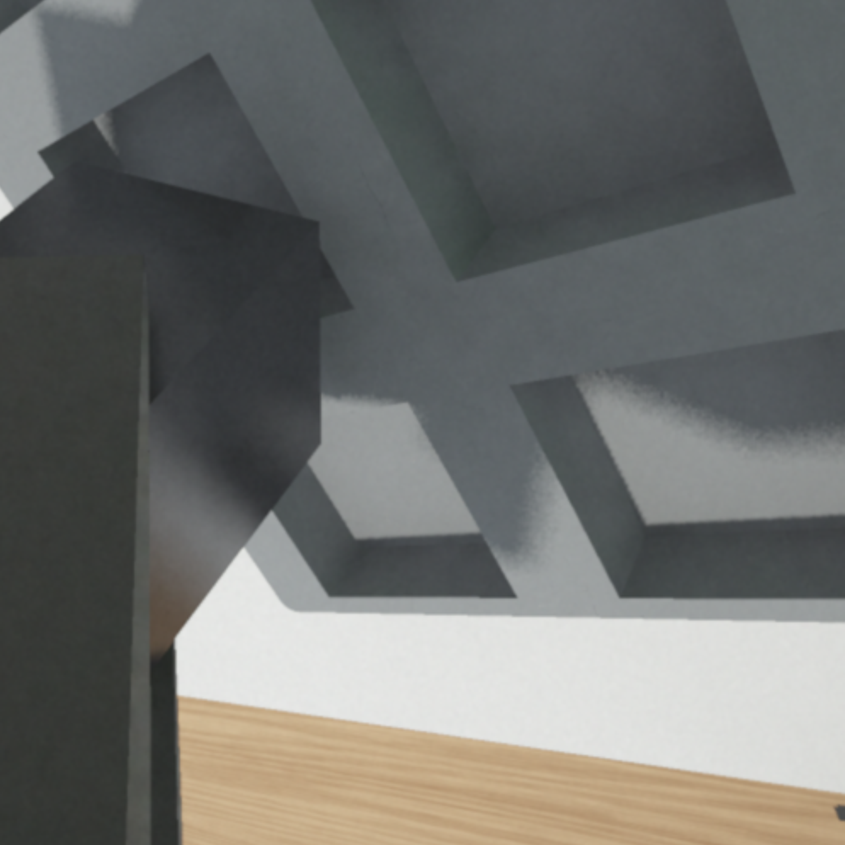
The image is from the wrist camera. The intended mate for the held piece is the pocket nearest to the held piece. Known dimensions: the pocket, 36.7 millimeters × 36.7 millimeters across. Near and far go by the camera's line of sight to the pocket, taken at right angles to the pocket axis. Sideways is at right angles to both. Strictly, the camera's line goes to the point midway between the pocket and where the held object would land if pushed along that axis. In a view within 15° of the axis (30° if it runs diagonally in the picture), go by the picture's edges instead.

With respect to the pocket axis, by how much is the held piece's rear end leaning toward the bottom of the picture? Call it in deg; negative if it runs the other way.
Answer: 0

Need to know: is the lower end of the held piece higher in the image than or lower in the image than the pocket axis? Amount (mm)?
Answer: 9.1 mm lower

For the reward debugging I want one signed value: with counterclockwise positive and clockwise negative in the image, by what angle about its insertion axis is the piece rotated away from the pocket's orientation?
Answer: -32°

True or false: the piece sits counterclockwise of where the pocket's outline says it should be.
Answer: False.

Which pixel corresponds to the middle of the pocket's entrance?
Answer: (187,226)

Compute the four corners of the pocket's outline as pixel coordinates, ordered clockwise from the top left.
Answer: (36,151), (209,52), (354,309), (171,357)

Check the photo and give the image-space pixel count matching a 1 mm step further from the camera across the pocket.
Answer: 5.1

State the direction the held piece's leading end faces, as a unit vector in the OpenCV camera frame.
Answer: [0.54, -0.63, 0.56]

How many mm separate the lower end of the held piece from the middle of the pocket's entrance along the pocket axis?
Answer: 7.1 mm

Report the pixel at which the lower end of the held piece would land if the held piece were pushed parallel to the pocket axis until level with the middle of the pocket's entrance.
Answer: (231,276)
